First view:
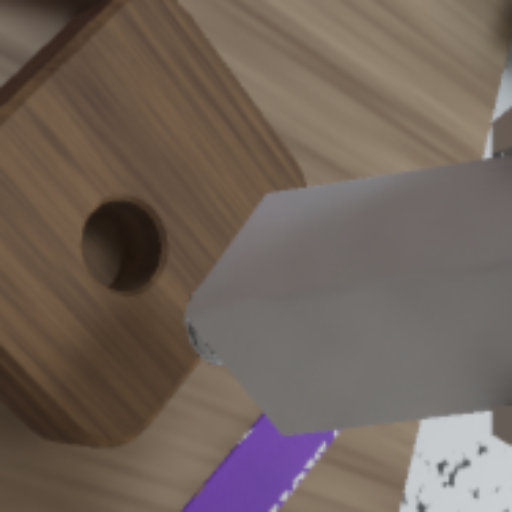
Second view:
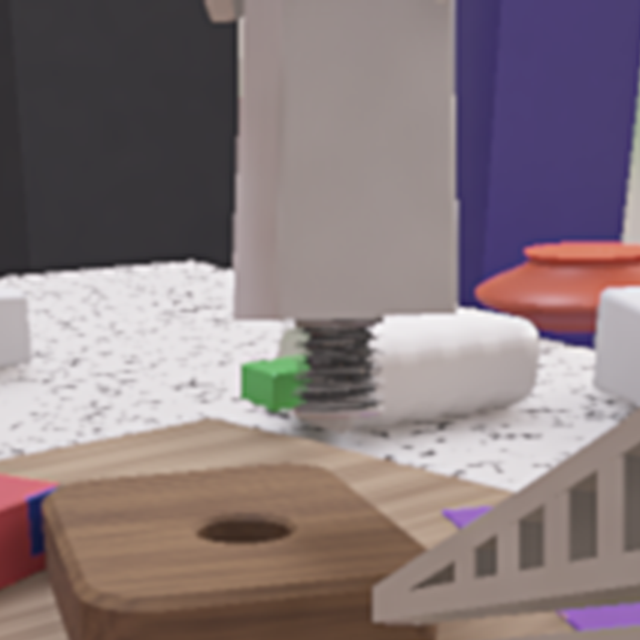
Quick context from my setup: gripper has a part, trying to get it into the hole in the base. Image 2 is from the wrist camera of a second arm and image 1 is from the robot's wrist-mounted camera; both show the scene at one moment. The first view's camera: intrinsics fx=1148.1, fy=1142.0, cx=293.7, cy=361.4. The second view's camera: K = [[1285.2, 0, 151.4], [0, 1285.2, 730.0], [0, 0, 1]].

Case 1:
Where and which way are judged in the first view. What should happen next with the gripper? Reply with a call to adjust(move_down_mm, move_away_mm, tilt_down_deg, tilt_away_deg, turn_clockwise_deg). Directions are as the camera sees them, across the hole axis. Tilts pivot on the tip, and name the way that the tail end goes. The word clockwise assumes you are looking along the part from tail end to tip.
adjust(-15.7, -4.7, 3, -7, 0)
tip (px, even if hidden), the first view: [216, 322]
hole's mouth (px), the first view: [124, 245]
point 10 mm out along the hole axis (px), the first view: [153, 241]
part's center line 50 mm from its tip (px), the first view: [443, 291]
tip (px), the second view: [337, 414]
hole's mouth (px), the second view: [243, 528]
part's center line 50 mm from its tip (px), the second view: [342, 91]
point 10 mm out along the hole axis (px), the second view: [243, 473]
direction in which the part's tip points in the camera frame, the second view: [0.03, 0.95, 0.31]
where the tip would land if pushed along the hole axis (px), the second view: [335, 530]
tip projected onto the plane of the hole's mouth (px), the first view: [154, 325]
